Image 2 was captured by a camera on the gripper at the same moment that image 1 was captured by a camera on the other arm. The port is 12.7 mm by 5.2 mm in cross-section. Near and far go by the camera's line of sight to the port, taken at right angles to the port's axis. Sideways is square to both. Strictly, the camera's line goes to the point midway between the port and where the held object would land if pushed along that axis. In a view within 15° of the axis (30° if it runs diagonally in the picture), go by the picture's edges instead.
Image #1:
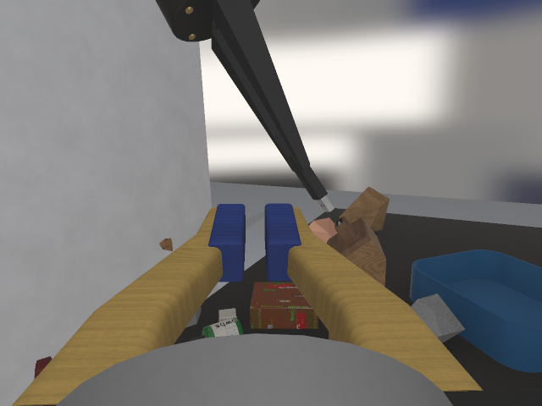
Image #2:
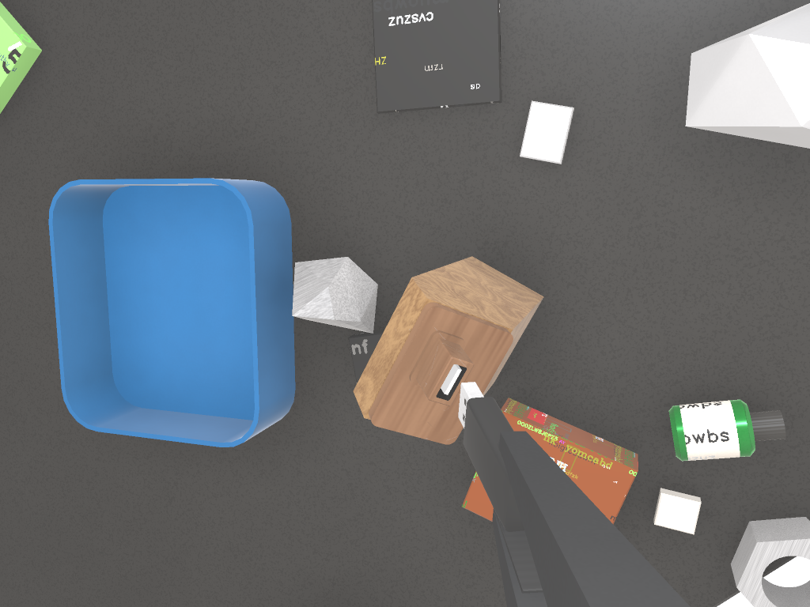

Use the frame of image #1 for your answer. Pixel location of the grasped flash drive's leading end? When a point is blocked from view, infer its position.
(329, 210)

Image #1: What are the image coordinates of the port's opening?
(339, 222)

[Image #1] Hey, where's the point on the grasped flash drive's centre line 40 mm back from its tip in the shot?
(299, 164)

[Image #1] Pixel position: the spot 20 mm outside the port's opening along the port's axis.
(322, 201)

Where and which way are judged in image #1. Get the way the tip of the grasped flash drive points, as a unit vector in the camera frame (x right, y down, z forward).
[0.56, 0.82, 0.10]

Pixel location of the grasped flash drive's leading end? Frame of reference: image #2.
(466, 399)

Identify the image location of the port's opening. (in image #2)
(451, 382)

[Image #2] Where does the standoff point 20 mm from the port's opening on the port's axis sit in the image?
(474, 418)

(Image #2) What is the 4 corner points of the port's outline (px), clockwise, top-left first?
(454, 363), (467, 368), (449, 401), (435, 397)

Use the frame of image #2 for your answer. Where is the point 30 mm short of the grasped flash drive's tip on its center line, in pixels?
(498, 458)

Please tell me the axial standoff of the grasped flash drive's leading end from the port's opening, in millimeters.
11.7 mm

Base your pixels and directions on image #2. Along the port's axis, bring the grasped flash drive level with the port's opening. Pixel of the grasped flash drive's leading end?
(453, 379)

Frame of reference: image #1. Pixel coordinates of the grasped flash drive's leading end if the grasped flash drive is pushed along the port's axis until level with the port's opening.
(339, 222)

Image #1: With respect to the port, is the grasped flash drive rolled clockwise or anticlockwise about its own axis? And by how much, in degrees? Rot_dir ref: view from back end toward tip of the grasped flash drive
Anticlockwise, 24°

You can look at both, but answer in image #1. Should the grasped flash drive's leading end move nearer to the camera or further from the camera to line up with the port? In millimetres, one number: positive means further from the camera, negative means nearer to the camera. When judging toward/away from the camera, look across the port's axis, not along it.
1.3

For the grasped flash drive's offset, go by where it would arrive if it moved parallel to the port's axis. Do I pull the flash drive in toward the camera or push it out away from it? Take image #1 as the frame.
Push it out away from the camera, 1.3 mm.

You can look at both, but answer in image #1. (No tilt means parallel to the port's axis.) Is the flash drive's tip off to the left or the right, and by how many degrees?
The left, 6°

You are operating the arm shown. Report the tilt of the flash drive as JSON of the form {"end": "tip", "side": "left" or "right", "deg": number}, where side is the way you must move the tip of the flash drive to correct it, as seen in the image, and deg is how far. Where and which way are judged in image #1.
{"end": "tip", "side": "right", "deg": 6}
